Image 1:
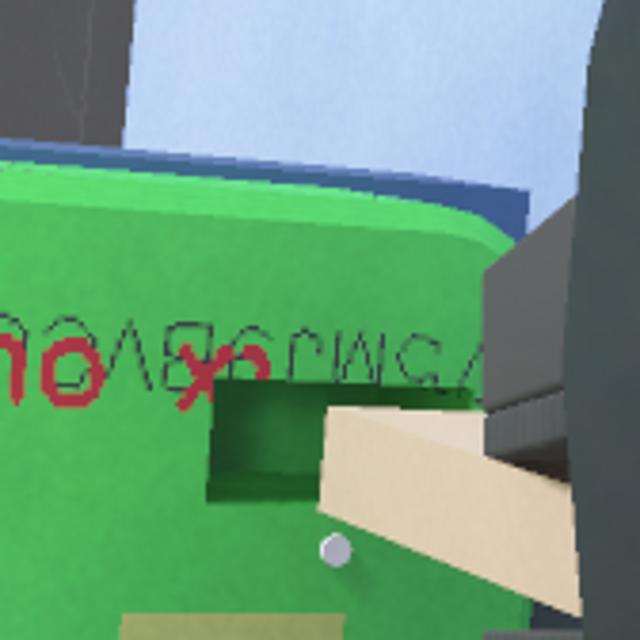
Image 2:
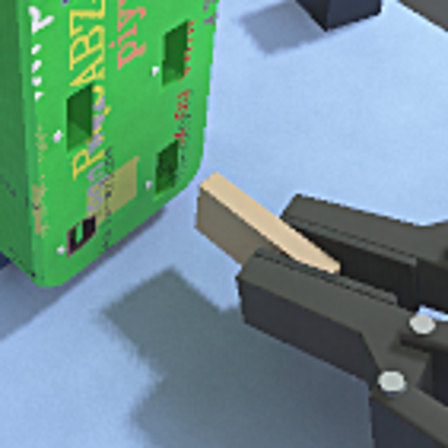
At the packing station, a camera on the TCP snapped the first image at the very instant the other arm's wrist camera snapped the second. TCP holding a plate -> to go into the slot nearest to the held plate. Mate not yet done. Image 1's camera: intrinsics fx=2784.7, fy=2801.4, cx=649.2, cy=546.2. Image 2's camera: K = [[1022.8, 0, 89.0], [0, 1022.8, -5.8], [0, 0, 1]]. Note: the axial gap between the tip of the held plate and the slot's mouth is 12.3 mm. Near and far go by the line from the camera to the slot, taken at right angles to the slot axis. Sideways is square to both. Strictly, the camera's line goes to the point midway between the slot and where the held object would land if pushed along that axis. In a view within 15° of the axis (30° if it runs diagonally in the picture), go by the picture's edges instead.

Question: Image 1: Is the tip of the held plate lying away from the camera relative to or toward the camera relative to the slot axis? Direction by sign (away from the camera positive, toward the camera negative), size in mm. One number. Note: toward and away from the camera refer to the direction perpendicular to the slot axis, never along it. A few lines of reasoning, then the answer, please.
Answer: Image 1: leading end at (446, 462), slot at (343, 445)
Image 2: leading end at (204, 199), slot at (166, 169)
Let g be the gap along the axis, d the offset away from image 1's camera, and s the offset downward in image 1
s ≈ -1.1 mm
In image 1 it looks 6.2 mm out along the axis: 0.43 g + 0.9 d + 0.01 s = 6.2
In image 2 it looks 11.7 mm out along the axis: 0.9 g + 0.28 d - 0.32 s = 11.7
Solving: g = 12.3 mm, d = 1.0 mm
Answer: 1.0
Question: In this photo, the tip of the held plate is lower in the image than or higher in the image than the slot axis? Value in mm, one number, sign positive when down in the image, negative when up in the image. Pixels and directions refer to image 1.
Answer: -1.1
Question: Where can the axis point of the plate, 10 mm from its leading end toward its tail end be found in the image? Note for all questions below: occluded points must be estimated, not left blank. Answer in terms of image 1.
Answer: (523, 488)
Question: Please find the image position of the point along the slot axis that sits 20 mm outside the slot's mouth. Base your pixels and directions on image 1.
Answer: (484, 495)
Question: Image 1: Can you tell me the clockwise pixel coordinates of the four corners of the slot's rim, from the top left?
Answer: (214, 377), (475, 388), (464, 509), (204, 504)
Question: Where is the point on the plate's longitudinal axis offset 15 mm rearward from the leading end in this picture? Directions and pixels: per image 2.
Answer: (251, 236)
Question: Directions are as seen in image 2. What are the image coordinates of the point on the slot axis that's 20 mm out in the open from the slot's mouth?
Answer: (227, 216)
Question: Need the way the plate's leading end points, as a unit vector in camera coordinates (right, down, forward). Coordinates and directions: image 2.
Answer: [-0.68, -0.47, 0.57]
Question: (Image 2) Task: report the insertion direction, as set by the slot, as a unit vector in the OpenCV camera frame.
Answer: [-0.68, -0.47, 0.57]
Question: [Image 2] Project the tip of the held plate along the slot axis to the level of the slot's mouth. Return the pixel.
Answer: (168, 171)
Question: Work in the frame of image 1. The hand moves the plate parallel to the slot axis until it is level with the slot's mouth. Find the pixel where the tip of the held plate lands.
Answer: (362, 433)
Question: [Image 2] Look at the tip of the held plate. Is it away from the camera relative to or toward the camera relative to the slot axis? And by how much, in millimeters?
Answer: 1.5 mm away
